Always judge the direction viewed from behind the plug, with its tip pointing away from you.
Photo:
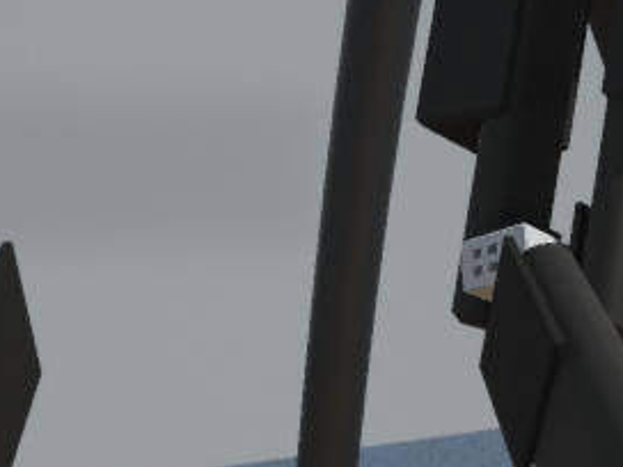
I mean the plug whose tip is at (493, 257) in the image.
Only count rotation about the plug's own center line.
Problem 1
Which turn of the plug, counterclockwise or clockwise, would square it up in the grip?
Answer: Counterclockwise

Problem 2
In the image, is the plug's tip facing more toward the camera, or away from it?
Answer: Toward

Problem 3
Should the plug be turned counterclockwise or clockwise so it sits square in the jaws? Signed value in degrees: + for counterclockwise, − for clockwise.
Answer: 15
